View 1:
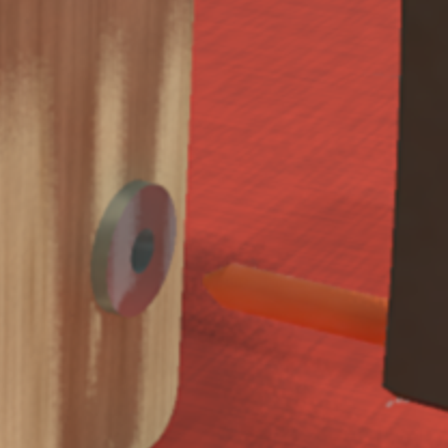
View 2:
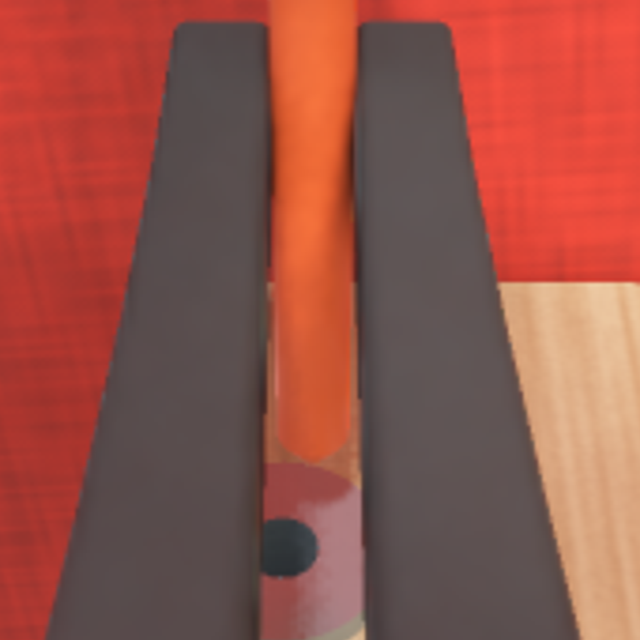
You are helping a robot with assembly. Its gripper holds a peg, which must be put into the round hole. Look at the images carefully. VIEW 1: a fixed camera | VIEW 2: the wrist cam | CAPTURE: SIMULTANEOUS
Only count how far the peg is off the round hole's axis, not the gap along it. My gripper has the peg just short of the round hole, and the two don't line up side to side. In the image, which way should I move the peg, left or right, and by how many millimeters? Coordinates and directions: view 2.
Left, 2 mm
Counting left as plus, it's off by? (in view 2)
-2 mm
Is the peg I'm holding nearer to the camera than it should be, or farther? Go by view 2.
It's farther than it should be.
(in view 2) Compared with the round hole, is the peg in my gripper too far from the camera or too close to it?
It's too far from the camera.
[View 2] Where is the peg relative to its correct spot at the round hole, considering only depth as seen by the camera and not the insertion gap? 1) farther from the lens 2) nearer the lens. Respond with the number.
1
